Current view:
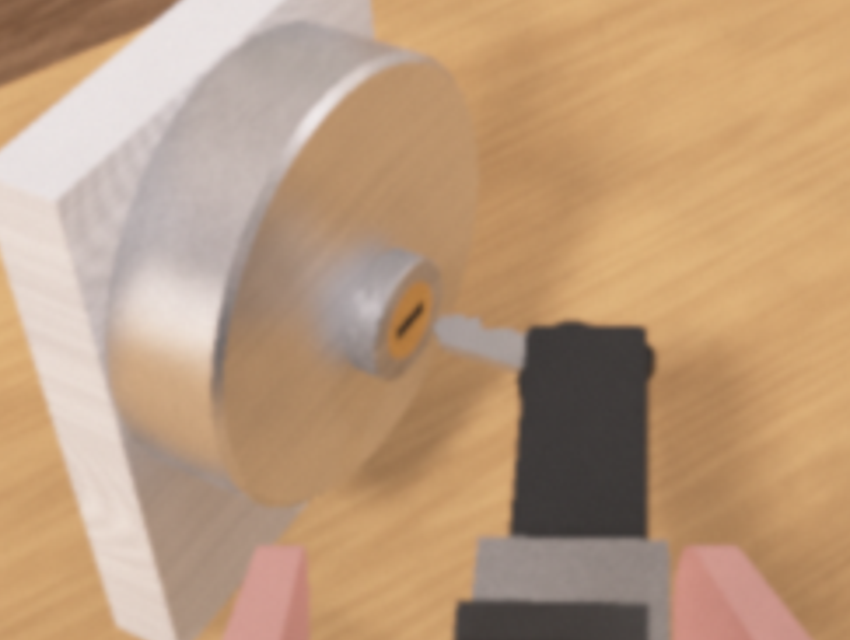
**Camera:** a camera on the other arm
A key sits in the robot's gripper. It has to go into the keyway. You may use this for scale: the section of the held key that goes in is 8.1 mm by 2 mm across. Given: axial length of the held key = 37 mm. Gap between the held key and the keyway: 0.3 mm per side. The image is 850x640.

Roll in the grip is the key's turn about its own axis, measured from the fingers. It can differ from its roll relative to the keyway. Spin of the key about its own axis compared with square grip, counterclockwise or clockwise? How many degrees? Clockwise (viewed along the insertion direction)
Can't tell exactly from this view: probably between 12° clockwise and 23° counterclockwise. A closer look or another angle would help.
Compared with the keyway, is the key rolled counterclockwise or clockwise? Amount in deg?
Can't tell exactly from this view: somewhere between 29° clockwise and 5° counterclockwise. I'd look again from closer, or from another side.
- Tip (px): [437, 325]
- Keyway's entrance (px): [410, 320]
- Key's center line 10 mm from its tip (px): [490, 342]
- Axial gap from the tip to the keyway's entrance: 5.6 mm
